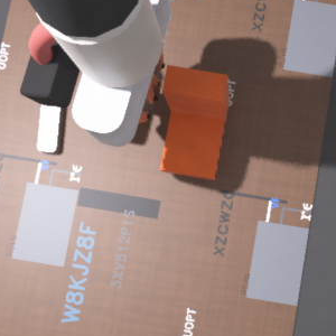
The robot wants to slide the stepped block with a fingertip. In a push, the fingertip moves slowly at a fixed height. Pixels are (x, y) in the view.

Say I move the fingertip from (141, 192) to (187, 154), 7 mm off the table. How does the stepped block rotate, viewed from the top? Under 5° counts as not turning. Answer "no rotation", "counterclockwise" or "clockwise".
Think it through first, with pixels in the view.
In the view, it goes mostly right.
The center of mass is at (196, 110). Projected to the push's height, it's at (198, 115).
The push's line passes below the center of mass.
Pushing right, below the center of mass, turns it counterclockwise.
Answer: counterclockwise
